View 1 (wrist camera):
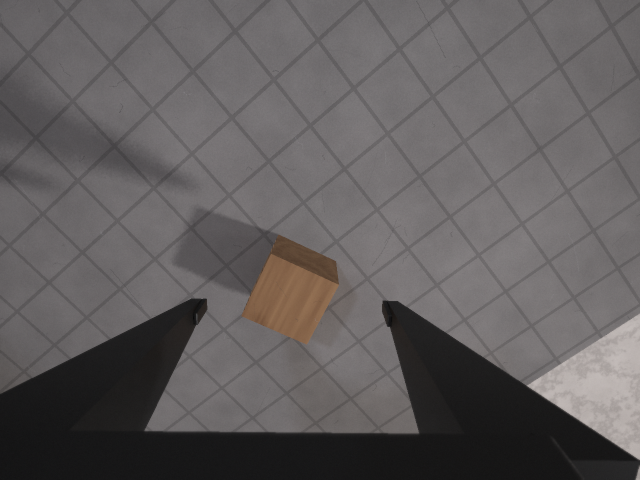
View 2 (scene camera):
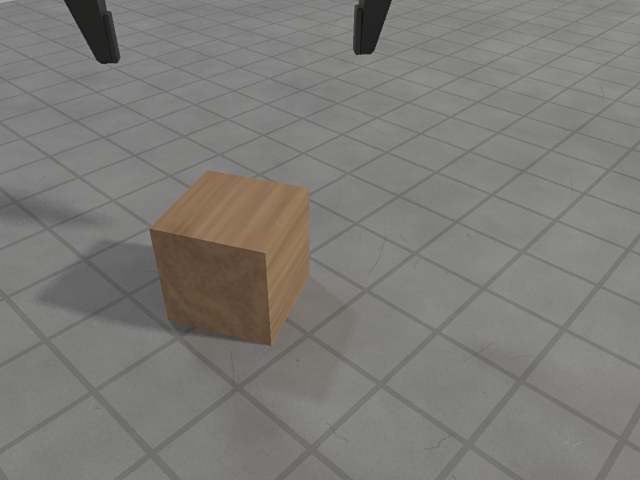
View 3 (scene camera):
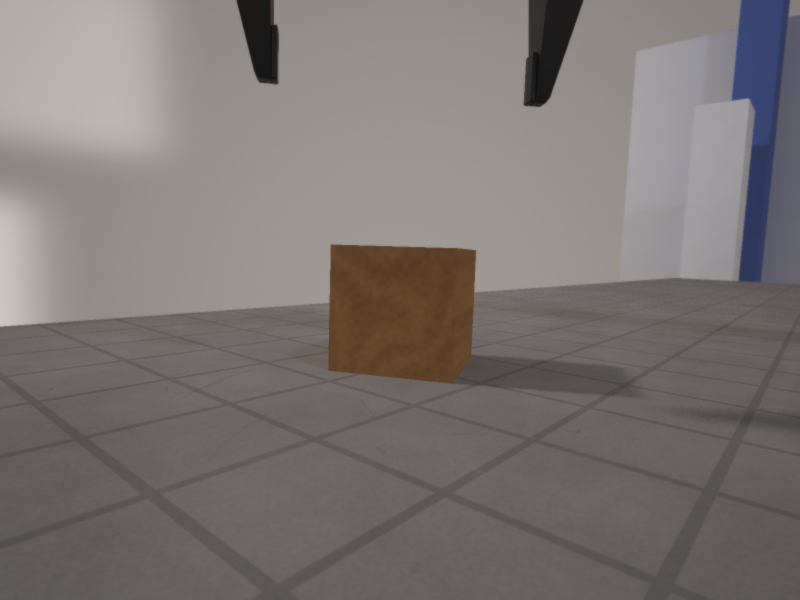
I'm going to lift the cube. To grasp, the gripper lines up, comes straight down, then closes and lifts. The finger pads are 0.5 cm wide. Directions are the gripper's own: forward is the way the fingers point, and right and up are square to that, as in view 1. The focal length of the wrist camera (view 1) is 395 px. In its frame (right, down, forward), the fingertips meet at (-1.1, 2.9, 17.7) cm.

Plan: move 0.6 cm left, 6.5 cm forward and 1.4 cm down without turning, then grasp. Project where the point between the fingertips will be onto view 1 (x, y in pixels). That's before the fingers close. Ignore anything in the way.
(291, 281)

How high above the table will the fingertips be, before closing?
2.4 cm

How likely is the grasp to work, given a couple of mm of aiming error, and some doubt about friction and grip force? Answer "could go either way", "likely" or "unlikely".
likely

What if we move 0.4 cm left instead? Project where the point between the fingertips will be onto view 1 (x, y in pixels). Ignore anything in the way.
(286, 304)

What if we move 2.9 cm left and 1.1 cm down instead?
(230, 326)

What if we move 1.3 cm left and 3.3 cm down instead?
(267, 368)

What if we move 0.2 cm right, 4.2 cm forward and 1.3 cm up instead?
(303, 249)
